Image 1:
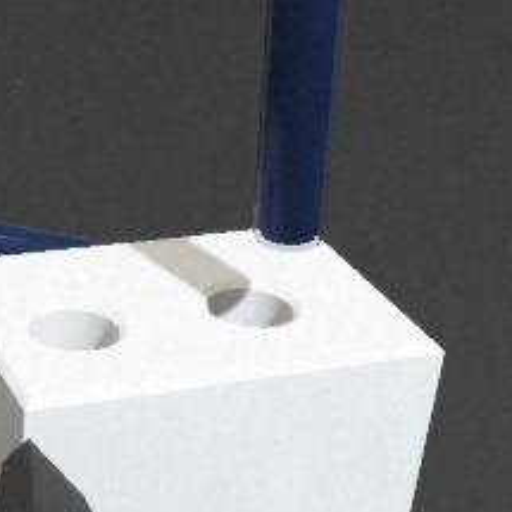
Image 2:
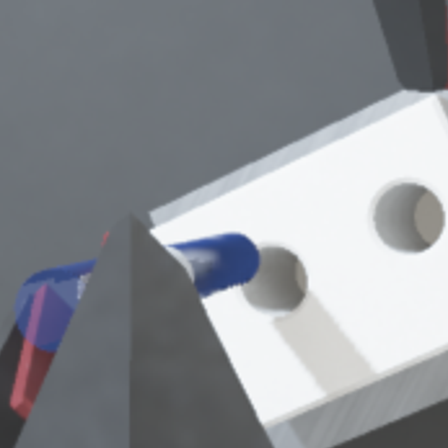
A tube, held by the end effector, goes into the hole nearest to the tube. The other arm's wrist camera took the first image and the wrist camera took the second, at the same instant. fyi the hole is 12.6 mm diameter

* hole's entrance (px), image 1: [250, 303]
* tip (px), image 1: [287, 239]
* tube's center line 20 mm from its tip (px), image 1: [298, 97]
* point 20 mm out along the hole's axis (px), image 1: [269, 172]
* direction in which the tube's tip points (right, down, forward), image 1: [0.00, 0.88, 0.48]
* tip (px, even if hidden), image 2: [233, 258]
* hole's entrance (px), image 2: [272, 281]
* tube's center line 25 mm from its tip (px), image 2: [197, 269]
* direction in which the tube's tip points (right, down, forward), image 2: [0.25, 0.02, 0.97]
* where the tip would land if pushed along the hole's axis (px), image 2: [254, 256]
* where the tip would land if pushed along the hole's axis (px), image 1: [275, 319]

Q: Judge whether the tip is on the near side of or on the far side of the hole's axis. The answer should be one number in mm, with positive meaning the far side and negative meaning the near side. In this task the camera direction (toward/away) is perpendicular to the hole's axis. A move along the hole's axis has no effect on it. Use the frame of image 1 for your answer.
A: -4.0

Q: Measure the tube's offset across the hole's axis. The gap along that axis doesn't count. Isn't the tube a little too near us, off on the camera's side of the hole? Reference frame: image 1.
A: Yes

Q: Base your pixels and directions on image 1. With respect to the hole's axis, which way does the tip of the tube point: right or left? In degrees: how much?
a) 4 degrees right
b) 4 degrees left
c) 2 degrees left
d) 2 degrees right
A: a

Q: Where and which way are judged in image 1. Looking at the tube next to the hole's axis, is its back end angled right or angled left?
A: left

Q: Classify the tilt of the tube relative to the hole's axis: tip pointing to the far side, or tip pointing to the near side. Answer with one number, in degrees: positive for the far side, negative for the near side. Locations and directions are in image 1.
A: -1
